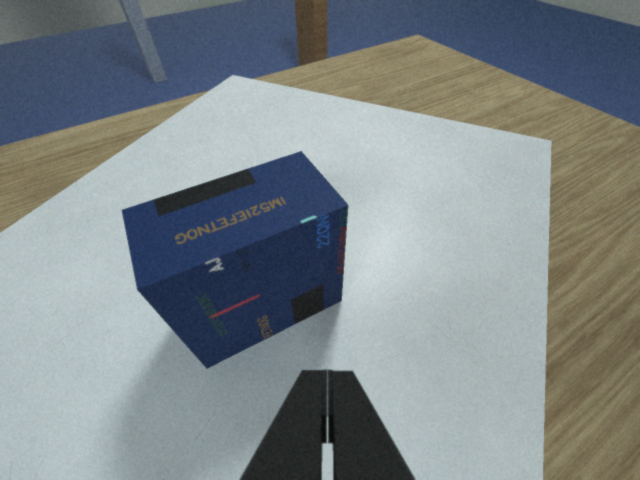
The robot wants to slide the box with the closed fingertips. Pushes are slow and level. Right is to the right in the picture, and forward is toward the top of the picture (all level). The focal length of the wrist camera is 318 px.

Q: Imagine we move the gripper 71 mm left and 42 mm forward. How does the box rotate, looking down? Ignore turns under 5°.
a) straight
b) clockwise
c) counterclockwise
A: b

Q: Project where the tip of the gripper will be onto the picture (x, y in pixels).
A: [159, 278]

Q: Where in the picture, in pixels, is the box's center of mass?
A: [252, 263]

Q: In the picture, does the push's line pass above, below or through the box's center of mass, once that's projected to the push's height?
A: Below it

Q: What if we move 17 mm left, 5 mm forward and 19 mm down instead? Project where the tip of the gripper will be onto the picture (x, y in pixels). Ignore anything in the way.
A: [284, 382]

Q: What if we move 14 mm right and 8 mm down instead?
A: [365, 388]
